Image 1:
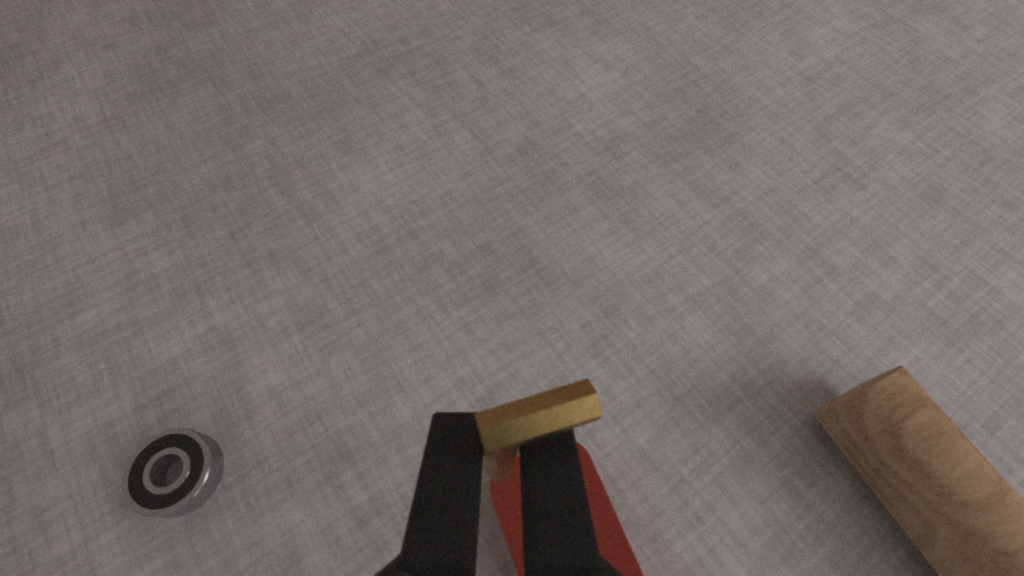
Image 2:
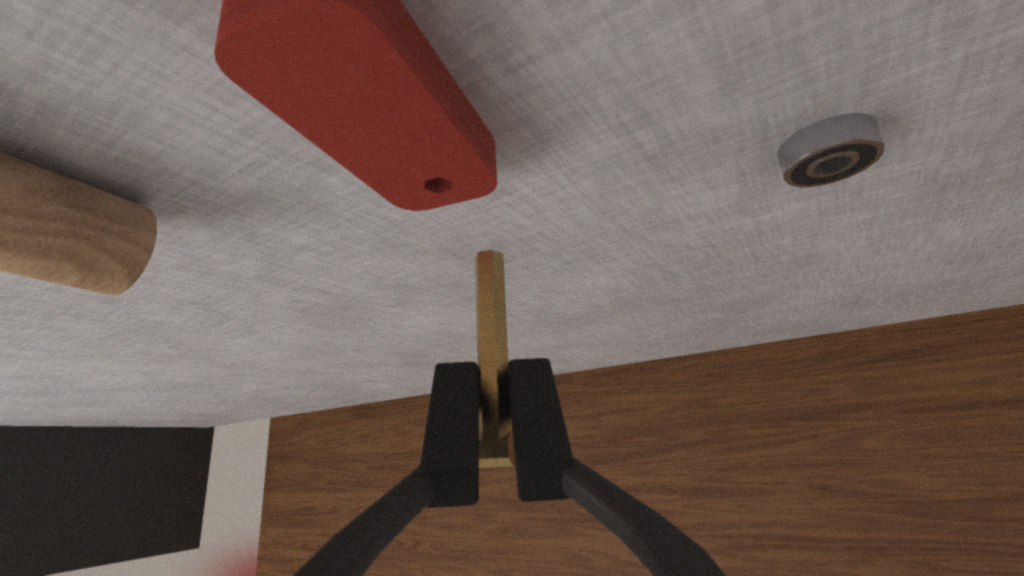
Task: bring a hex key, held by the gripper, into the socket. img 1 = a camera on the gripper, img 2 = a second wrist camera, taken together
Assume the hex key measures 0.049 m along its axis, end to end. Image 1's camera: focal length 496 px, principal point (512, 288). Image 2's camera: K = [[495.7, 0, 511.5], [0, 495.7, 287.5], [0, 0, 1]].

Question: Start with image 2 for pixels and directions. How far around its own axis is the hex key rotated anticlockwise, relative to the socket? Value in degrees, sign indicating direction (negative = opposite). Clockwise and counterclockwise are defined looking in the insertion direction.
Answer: -4
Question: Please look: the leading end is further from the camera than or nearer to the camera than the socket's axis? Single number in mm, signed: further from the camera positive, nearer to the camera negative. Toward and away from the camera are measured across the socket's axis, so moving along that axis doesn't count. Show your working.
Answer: Leading end at (488, 254), socket at (438, 185)
Gap along the axis ≈ 17.8 mm
Pushed straight in, it lands at (485, 189)
Its miss has a component of 4.5 px further from the camera
Scale that way ≈ 2.04 px/mm
Offset = 4.5 / 2.04 = 2.2 mm
=> 2.2
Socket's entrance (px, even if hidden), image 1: (543, 488)
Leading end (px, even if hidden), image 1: (500, 468)
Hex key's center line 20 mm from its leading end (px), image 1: (500, 454)
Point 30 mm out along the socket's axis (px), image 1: (553, 474)
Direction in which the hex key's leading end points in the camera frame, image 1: [-0.03, 0.46, 0.89]
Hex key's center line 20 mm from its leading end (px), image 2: (491, 335)
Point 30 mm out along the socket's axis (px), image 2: (440, 301)
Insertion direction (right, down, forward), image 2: [-0.06, -0.95, 0.32]
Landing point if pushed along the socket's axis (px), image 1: (500, 476)
